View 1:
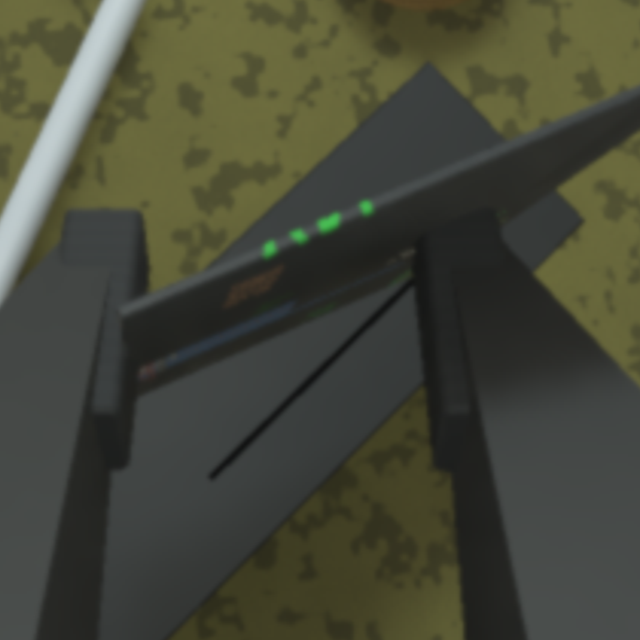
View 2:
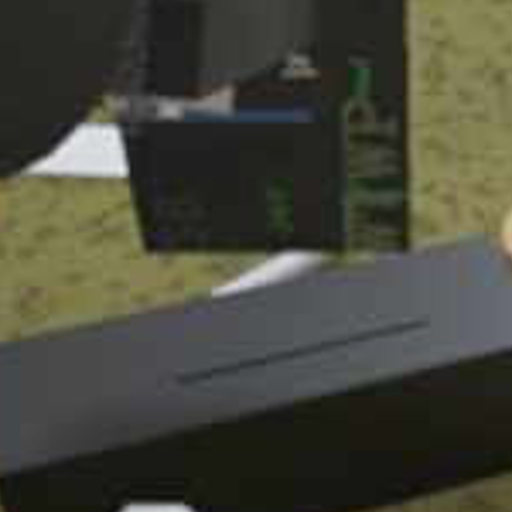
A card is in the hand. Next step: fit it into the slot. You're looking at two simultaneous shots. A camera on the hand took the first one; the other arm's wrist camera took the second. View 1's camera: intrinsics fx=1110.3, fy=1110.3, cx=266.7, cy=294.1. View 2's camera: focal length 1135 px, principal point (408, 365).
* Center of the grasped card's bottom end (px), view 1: (301, 322)
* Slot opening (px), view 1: (326, 364)
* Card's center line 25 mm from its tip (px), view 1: (327, 296)
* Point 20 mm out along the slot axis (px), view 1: (347, 351)
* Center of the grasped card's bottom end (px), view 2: (277, 253)
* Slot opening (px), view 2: (305, 351)
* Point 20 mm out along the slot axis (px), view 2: (297, 275)
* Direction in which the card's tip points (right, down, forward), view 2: [0.01, 0.74, 0.68]
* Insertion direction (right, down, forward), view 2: [0.01, 0.74, 0.68]
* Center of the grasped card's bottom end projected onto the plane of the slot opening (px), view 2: (286, 329)
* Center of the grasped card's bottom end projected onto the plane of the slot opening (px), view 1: (285, 338)
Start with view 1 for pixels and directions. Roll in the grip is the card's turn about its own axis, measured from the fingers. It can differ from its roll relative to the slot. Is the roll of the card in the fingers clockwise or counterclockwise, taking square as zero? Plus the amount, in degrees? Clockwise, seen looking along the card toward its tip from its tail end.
25° counterclockwise
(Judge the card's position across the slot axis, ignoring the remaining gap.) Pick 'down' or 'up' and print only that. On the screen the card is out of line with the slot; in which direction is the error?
up
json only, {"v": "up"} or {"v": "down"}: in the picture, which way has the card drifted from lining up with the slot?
{"v": "up"}
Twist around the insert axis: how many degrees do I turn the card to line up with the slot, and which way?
20°, counterclockwise
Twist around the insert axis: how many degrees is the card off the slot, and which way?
20°, clockwise
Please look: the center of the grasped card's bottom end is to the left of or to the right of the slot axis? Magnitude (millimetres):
7.0 mm left
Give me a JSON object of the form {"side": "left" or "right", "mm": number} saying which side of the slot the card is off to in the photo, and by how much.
{"side": "left", "mm": 7.0}
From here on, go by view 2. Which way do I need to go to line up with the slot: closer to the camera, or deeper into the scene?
Closer to the camera.
